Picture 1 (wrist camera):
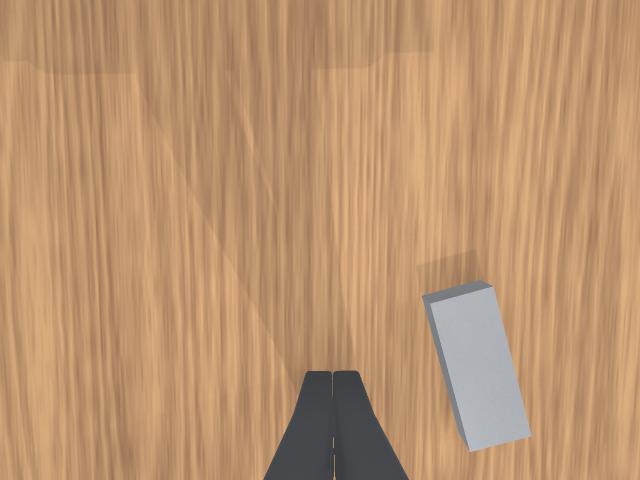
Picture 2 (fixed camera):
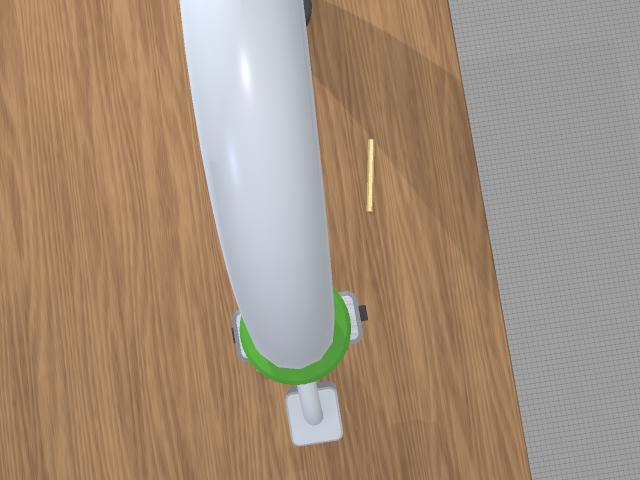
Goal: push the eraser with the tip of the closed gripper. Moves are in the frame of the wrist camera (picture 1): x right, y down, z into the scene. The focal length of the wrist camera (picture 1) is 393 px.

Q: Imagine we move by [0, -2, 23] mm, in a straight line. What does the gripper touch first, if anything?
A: The table

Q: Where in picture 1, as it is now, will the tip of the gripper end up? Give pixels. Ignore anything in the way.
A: [331, 371]

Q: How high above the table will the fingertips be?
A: -18 mm

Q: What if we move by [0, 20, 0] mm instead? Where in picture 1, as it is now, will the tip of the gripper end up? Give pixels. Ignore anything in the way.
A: [332, 459]

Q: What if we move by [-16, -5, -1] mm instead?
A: [287, 387]
